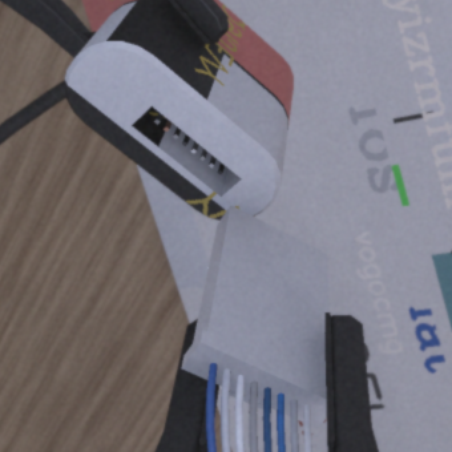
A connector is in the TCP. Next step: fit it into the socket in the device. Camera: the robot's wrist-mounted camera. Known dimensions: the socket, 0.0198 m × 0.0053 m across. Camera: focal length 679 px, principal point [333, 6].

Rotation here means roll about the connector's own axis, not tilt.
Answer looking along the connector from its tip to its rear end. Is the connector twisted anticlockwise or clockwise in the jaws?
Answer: anticlockwise
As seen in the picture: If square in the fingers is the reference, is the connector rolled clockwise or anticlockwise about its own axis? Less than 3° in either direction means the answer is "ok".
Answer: clockwise
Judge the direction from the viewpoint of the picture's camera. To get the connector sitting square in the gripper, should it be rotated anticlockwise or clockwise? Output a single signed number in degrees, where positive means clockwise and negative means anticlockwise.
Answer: -31.8
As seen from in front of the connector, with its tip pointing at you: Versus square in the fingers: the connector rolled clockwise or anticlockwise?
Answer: anticlockwise
